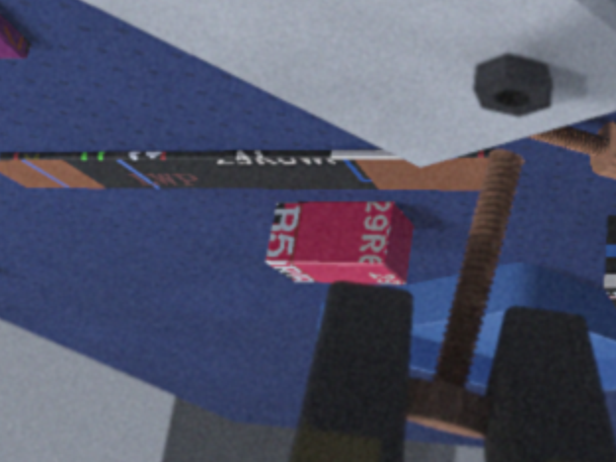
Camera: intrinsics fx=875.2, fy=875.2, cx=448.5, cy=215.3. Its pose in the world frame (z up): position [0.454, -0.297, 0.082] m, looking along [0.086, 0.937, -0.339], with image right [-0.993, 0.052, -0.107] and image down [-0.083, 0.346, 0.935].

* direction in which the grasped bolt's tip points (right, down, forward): [0.25, -0.92, 0.30]
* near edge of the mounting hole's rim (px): (513, 89)
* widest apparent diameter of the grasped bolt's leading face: 35 px
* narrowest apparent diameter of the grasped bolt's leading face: 13 px
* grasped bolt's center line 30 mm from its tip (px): (453, 367)
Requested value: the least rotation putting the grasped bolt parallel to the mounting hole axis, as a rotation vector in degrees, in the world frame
[1, -8, 0]
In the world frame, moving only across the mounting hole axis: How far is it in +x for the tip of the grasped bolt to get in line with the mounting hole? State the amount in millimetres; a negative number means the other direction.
0.0
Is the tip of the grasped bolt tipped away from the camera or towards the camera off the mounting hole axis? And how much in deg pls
towards, 1°
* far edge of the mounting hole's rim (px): (511, 107)
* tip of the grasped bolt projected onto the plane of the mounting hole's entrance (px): (512, 98)
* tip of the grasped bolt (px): (507, 156)
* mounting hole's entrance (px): (512, 98)
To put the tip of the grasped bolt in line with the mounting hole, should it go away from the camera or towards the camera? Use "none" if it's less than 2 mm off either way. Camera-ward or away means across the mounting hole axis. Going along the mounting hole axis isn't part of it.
none
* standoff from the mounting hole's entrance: 9.0 mm
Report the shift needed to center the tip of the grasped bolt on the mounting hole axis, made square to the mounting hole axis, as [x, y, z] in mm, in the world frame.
[0.0, 0.0, 0.0]
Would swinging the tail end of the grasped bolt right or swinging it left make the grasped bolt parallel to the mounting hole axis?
right
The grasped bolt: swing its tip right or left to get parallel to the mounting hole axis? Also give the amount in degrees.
left, 8°
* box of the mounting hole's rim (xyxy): [494, 89, 530, 107]
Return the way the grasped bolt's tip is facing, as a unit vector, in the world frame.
[-0.15, -0.02, -0.99]
